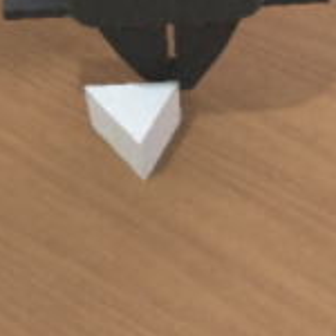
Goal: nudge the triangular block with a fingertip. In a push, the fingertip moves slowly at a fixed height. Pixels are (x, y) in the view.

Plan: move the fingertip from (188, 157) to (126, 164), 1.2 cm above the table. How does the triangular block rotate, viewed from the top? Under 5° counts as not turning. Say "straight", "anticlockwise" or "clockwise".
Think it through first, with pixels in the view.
In the view, it goes mostly left.
The center of mass is at (136, 123).
The push's line passes below the center of mass.
Pushing left, below the center of mass, turns it clockwise.
Answer: clockwise
